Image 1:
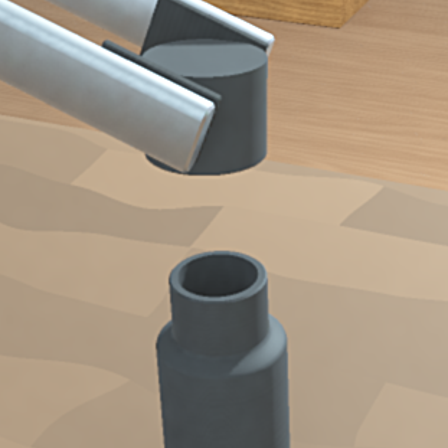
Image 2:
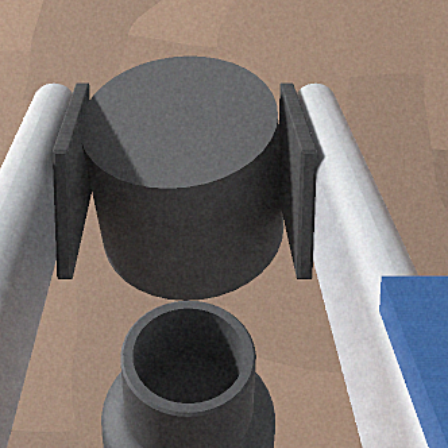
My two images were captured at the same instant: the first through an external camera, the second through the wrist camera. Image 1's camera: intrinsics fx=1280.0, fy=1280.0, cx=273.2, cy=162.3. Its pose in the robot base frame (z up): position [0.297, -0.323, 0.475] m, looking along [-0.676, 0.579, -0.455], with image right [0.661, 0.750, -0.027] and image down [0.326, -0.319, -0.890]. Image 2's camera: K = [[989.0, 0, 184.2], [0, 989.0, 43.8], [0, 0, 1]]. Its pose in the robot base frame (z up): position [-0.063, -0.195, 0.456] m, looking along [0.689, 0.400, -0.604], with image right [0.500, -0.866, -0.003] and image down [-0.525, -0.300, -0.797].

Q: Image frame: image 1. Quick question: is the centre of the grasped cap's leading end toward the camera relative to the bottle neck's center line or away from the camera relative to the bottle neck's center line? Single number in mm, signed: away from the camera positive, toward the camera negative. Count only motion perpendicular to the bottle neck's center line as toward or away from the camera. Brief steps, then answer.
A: Image 1: lower end at (206, 152), bottle neck at (217, 275)
Image 2: lower end at (193, 228), bottle neck at (188, 353)
Let g be the gap along the axis, d the offset away from image 1's camera, and s the offset to the right in image 1
s ≈ -1.4 mm
In image 1 it looks 33.5 mm out along the axis: 0.85 g + 0.53 d = 33.5
In image 2 it looks 0.9 mm across the axis (right is positive): -0.92 d - 0.39 s = 0.9
Solving: g = 39.7 mm, d = -0.4 mm
Final answer: -0.4
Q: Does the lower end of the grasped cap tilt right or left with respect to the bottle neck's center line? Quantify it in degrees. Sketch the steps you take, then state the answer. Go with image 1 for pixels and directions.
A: Lower end at (206, 152)
20 mm back along its center line: (205, 83)
If it were straight, that would be at (202, 86)
The difference has a component of 3.1 px right
At about 3.74 px/mm, that's 3.1 / 3.74 = 0.8 mm
Its tail end leans asin(0.8 / 20) = 2° that way, so its lower end points left
Final answer: 2° left
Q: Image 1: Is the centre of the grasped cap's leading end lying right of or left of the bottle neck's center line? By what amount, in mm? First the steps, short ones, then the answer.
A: Lower end at (206, 152), bottle neck at (217, 275)
Gap along the axis ≈ 39.8 mm
Pushed straight on, it lands at (213, 276)
Its miss has a component of 4.8 px left
Scale that way ≈ 3.47 px/mm
Offset = 4.8 / 3.47 = 1.4 mm
Final answer: 1.4 mm left
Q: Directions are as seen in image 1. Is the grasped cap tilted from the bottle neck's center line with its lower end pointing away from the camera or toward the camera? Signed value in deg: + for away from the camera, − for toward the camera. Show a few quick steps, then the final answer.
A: Lower end at (206, 152)
20 mm back along its center line: (205, 83)
If it were straight, that would be at (202, 86)
The difference has a component of 2.5 px away from the camera
At about 1.49 px/mm, that's 2.5 / 1.49 = 1.7 mm
Its tail end leans asin(1.7 / 20) = 5° that way, so its lower end points toward the camera
Final answer: -5
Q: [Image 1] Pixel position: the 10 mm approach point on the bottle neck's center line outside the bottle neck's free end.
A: (216, 245)
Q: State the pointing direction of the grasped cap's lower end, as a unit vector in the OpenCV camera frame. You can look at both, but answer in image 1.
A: [-0.01, 0.93, 0.38]
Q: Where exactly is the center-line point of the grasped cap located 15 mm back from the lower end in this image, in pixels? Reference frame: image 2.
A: (185, 170)
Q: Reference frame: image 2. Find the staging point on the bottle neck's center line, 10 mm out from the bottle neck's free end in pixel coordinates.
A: (188, 324)
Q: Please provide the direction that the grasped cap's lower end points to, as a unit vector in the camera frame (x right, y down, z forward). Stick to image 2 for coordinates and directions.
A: [0.10, 0.80, 0.60]
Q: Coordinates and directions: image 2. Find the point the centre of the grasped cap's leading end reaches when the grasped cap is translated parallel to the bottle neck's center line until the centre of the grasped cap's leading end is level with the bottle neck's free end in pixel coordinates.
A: (192, 358)
